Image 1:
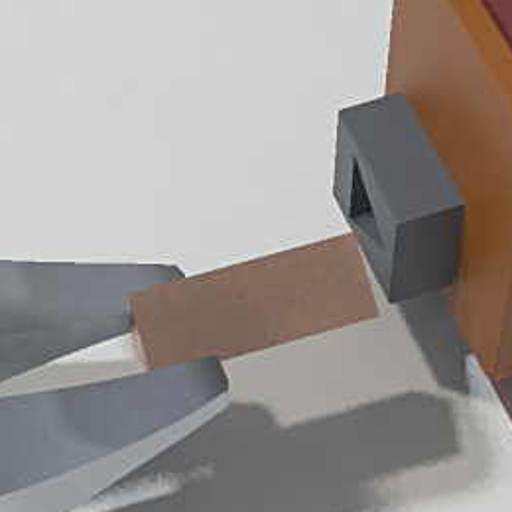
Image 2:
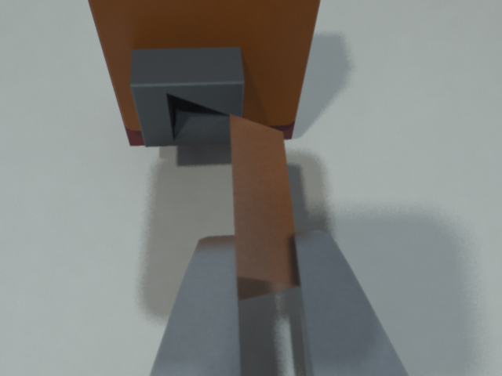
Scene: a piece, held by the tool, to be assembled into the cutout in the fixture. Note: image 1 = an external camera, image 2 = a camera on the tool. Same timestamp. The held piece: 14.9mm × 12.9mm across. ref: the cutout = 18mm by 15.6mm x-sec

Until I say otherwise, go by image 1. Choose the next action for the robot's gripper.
Roll the piece 3° clockwise, as seen from its rear end. Shift the piece 11 mm toward the top of the picture and 8 mm away from the viewer. Then push it straight in.

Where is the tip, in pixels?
(361, 278)

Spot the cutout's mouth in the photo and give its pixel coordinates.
(363, 208)

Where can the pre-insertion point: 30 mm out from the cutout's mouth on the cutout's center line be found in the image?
(200, 258)

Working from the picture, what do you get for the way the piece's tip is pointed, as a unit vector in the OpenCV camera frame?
[0.95, -0.27, 0.17]

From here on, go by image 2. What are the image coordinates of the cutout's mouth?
(191, 117)

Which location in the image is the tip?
(248, 133)

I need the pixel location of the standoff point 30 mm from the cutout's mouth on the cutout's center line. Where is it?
(194, 223)

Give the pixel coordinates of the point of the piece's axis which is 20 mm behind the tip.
(253, 203)

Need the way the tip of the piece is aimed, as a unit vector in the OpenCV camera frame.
[-0.06, -0.85, 0.52]

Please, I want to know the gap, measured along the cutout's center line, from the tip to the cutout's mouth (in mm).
6

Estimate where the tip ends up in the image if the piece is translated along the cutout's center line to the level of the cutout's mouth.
(246, 114)

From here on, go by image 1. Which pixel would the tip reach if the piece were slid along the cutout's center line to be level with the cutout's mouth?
(395, 267)
